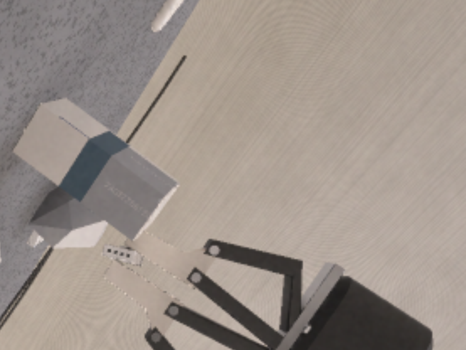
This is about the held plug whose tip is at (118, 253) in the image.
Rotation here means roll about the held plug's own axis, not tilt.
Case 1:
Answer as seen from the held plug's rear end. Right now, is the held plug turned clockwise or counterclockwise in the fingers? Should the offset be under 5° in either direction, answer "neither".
clockwise
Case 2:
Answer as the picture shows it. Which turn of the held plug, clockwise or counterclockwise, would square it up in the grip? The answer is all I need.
clockwise
